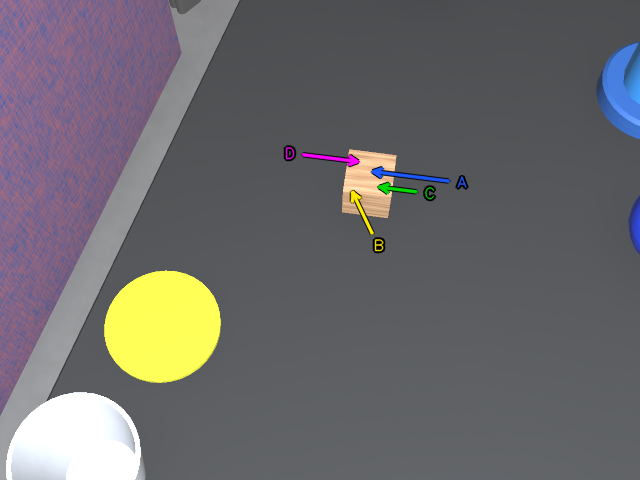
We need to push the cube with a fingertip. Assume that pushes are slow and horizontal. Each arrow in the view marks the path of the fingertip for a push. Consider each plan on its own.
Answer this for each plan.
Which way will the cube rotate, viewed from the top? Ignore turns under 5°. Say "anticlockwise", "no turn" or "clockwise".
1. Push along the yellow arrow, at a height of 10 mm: clockwise
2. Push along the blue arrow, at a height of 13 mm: anticlockwise
